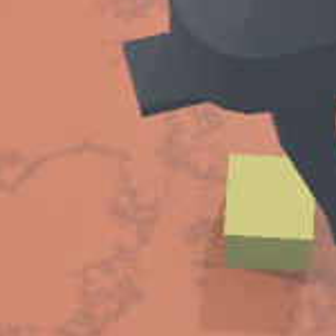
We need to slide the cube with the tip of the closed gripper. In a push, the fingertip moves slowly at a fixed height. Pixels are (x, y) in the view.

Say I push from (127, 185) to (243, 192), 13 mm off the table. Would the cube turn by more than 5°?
Yes.
